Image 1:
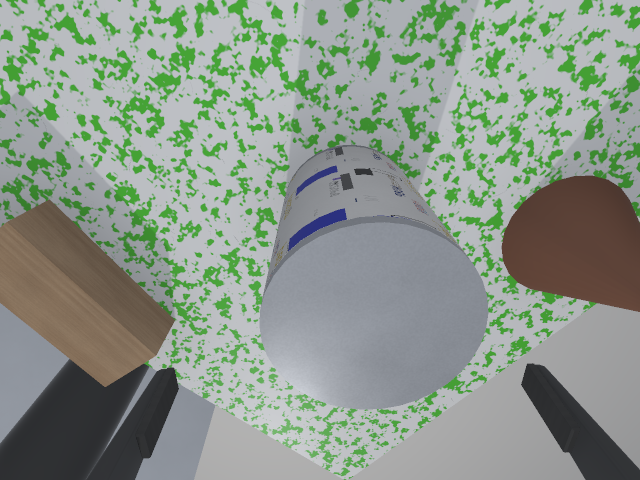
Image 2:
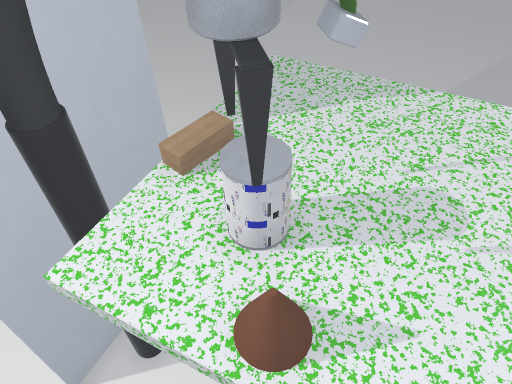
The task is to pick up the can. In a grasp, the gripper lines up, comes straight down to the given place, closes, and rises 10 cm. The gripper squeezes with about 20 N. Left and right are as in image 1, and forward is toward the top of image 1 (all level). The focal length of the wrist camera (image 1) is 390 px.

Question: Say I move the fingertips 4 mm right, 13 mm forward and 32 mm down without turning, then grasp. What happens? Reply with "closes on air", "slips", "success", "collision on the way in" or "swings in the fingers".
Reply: success
